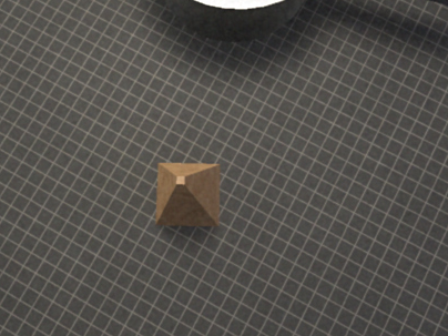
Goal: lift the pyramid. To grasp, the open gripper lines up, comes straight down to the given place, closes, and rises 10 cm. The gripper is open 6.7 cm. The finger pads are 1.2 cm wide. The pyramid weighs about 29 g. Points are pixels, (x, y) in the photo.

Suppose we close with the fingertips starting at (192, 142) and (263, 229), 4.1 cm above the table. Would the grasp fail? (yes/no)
yes
